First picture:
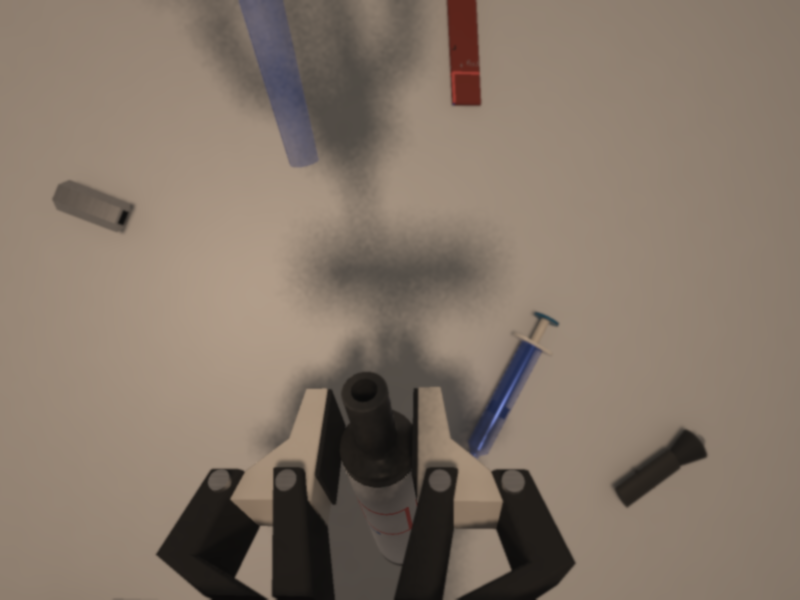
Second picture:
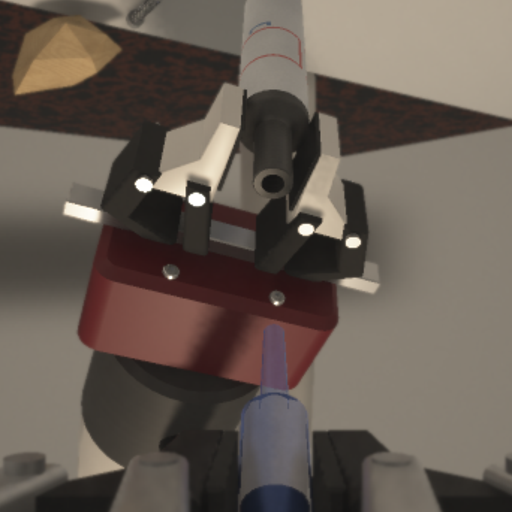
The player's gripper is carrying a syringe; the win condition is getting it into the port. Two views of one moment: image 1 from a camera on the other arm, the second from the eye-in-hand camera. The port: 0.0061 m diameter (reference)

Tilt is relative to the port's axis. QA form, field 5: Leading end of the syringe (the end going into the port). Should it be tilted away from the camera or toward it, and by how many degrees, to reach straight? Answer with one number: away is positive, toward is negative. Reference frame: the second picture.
-13°
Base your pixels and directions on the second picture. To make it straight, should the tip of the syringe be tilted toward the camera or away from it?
The tip should be tilted 13° toward the camera.
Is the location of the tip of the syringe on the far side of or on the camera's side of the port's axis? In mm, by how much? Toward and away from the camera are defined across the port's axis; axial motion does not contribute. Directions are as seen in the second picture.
4.2 mm to the camera's side
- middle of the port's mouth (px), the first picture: (364, 390)
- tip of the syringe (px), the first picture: (304, 162)
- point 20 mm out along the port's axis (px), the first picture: (349, 335)
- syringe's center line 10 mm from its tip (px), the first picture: (284, 88)
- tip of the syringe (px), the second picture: (273, 332)
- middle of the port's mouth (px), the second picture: (272, 183)
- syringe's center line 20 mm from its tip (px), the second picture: (274, 399)
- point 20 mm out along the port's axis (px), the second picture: (272, 233)
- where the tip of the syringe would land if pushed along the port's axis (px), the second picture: (274, 170)
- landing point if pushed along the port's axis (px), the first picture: (361, 374)
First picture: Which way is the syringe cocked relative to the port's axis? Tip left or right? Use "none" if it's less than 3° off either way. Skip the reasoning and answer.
none
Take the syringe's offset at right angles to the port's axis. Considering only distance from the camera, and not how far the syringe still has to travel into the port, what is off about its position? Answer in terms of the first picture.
It is too far from the camera
